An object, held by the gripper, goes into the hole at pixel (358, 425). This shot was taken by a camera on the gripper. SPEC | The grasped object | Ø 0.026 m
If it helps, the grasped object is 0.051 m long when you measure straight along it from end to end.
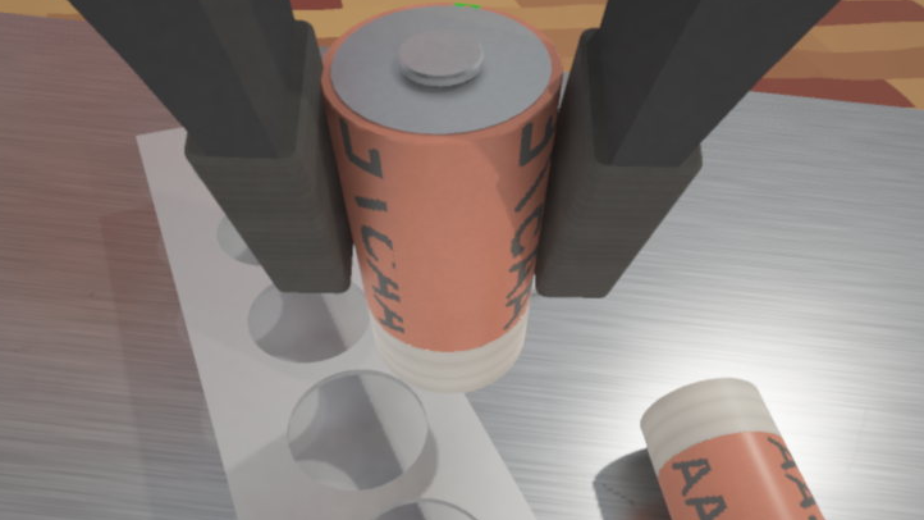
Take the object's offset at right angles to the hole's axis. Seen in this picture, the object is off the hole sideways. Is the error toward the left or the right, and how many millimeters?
Toward the right, 16.6 mm

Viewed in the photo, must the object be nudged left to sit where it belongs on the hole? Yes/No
Yes

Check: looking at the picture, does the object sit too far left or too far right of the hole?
Too far right

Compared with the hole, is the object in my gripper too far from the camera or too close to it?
It's too far from the camera.

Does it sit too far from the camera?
Yes.

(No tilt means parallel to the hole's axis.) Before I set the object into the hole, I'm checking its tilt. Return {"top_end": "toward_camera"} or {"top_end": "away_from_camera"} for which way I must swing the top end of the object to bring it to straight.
{"top_end": "away_from_camera"}

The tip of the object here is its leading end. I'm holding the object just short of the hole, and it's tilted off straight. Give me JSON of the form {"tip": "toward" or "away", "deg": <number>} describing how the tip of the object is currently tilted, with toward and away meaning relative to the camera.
{"tip": "away", "deg": 5}

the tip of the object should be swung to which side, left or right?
left
